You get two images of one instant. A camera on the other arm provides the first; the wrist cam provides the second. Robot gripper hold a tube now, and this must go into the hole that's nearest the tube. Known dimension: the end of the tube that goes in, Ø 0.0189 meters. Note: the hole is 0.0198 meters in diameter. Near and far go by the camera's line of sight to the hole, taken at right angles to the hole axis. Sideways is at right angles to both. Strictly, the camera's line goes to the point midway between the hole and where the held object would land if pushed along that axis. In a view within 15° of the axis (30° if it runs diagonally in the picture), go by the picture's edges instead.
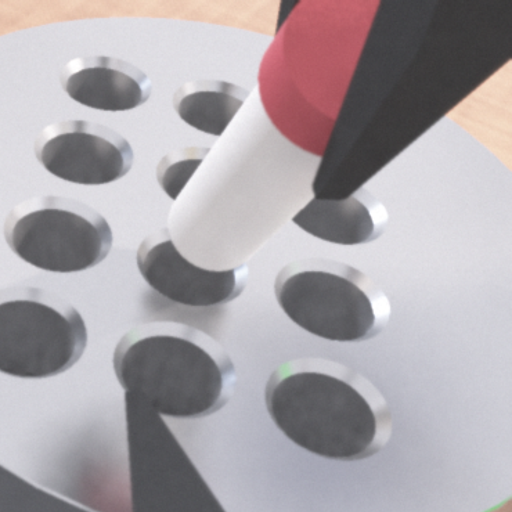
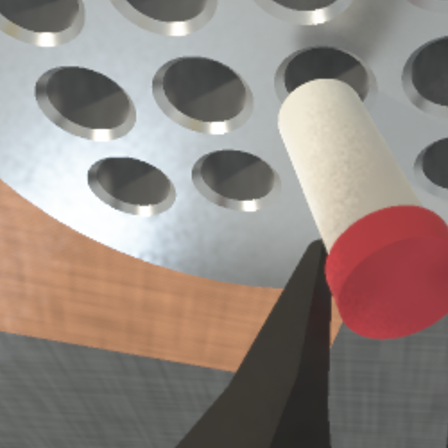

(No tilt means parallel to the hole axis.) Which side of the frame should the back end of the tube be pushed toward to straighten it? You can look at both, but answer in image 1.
Left

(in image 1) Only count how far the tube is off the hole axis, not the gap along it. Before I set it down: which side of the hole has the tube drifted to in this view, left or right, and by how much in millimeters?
Right, 1.1 millimeters

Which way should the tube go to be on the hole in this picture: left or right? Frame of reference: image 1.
left

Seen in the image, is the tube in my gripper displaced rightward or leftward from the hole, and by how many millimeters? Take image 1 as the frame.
Rightward, 1.1 mm

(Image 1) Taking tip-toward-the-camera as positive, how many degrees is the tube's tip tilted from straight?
-21 degrees
